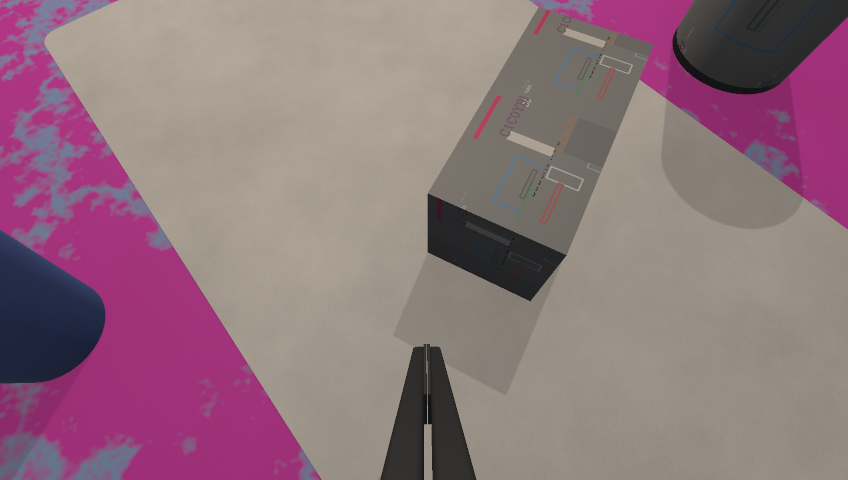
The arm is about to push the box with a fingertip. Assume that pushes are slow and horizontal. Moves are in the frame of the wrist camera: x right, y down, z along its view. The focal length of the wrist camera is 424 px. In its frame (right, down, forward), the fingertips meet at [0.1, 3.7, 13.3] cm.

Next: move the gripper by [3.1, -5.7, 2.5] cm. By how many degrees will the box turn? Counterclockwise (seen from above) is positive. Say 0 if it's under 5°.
0

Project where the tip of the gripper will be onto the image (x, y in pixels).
[508, 186]

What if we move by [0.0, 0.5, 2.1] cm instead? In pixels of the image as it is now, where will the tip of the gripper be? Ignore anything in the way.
[426, 355]

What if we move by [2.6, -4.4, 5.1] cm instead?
[486, 222]

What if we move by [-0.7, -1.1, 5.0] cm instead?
[409, 300]

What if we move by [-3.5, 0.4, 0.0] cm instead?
[313, 371]

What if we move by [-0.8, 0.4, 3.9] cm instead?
[405, 342]

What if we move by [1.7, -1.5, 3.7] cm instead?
[469, 294]

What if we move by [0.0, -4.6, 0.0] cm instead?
[426, 211]
